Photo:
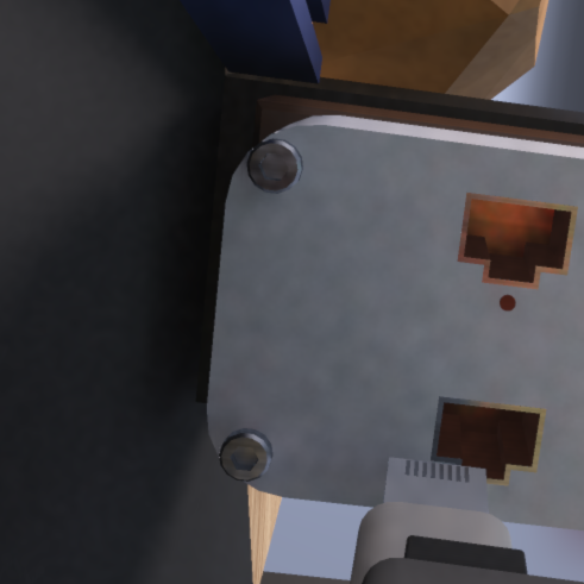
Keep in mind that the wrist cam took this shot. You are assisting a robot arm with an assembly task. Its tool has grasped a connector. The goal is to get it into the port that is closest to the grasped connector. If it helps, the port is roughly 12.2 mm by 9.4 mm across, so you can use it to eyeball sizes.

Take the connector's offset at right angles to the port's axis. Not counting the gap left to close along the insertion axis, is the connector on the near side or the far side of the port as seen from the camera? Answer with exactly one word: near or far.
far

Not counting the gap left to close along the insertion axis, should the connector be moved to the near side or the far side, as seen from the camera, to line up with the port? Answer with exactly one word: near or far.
near

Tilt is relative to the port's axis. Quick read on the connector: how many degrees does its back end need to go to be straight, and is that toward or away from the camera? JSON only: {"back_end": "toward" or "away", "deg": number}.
{"back_end": "toward", "deg": 4}

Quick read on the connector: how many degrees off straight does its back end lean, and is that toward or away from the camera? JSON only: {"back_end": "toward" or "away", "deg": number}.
{"back_end": "away", "deg": 4}

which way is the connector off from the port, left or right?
left

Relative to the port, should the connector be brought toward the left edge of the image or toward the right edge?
It should be brought toward the right edge.
